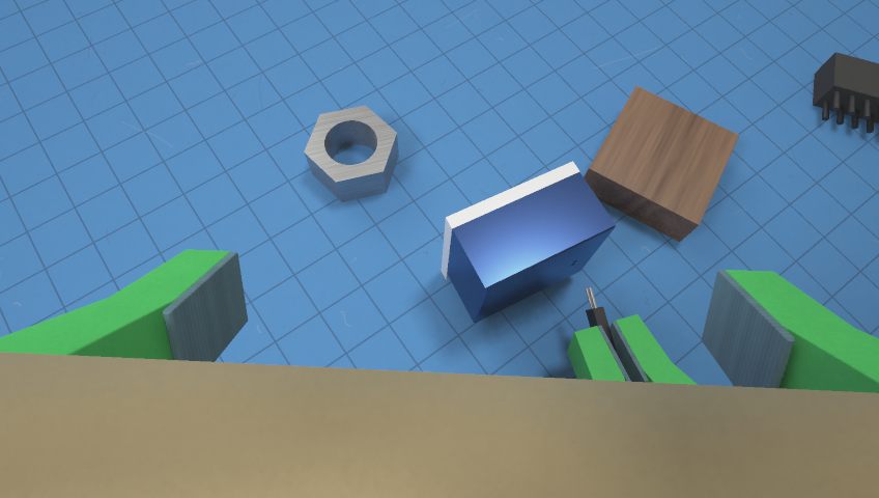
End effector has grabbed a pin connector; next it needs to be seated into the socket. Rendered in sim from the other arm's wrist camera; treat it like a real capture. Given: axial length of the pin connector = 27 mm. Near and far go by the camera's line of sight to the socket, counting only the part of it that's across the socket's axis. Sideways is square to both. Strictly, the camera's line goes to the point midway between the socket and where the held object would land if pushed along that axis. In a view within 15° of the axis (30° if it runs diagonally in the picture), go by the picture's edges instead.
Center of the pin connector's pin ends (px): (588, 288)
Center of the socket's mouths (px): (573, 263)
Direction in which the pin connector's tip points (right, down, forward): [-0.25, -0.96, 0.11]
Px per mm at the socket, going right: 2.5
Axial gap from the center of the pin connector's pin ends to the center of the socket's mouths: 11.8 mm
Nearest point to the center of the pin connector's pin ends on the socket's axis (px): (589, 287)
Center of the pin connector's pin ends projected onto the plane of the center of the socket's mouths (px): (572, 263)
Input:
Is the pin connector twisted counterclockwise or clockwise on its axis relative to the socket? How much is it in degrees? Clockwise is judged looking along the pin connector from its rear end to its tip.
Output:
Can't tell exactly from this view: probably between 9° clockwise and 30° counterclockwise. I'd look again from closer, or from another side.
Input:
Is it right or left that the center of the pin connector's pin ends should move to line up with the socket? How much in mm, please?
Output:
Right, 0.5 mm
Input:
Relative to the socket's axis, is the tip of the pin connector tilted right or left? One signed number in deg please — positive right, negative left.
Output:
16
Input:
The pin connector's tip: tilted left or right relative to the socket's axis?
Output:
Right
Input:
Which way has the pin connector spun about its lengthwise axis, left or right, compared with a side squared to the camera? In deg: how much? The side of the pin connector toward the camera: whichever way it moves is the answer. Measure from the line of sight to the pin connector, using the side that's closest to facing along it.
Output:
Unclear from this view: somewhere between 7° right and 47° right. A closer look or another angle would help.
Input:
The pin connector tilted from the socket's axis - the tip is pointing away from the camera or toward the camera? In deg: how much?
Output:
Toward, 9°
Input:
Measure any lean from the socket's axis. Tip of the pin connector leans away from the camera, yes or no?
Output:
No
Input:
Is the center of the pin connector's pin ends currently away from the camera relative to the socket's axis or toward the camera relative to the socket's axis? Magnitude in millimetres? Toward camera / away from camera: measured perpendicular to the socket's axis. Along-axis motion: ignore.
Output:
Can't tell exactly from this view: somewhere between 2.0 mm toward and 8.0 mm away. A closer look or another angle would help.
